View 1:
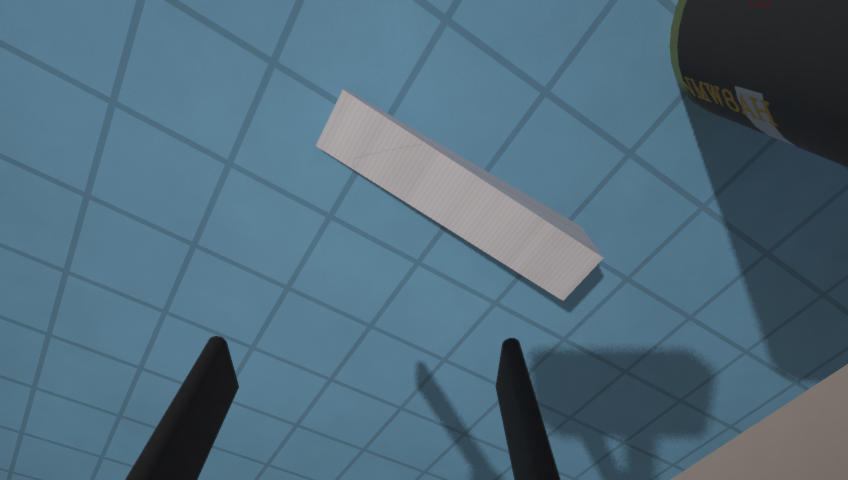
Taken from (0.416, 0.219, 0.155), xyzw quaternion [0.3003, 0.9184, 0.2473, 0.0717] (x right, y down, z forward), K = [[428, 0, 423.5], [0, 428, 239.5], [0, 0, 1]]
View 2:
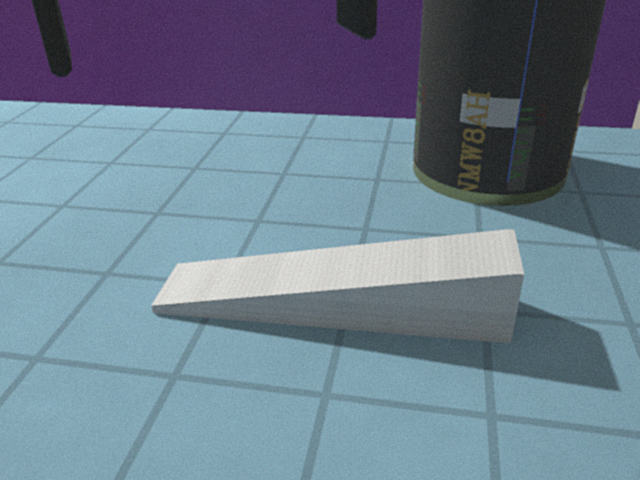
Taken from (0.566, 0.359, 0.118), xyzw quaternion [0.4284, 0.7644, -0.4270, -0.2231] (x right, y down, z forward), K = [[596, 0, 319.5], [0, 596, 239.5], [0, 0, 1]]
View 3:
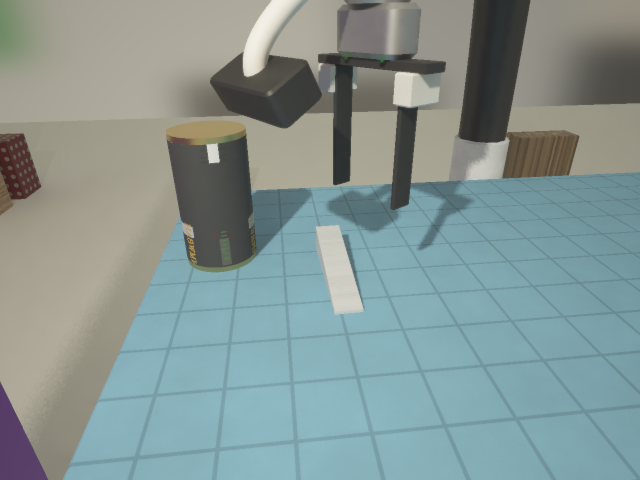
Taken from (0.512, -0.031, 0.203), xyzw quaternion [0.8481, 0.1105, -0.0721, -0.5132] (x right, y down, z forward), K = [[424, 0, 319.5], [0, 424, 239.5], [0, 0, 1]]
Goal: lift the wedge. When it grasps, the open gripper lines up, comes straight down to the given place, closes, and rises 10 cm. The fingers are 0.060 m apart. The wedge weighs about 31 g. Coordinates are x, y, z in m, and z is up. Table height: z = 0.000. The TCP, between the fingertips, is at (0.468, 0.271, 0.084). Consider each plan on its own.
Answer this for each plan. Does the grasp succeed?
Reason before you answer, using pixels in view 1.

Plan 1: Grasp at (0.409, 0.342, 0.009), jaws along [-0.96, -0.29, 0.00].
Open fingertips: (554, 309) and (668, 210)
Their height above the table: 0.009 m
Way in: clear.
Between the pads: nothing. They close 0.004 m to the side of it.
Answer: No

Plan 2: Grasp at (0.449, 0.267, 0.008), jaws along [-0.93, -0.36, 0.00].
Open fingertips: (380, 238) and (469, 107)
Their height above the table: 0.008 m
Way in: clear.
The fingers overlap it by 0.005 m from their tips.
Width at the pads: 0.022 m
Once gripped, the pads press on it head-on.
Weight: about 31 g
Center of mass: (489, 213), 0.029 m horizontally from the middle of where it's gripped
The pads can hold that.
Answer: Yes
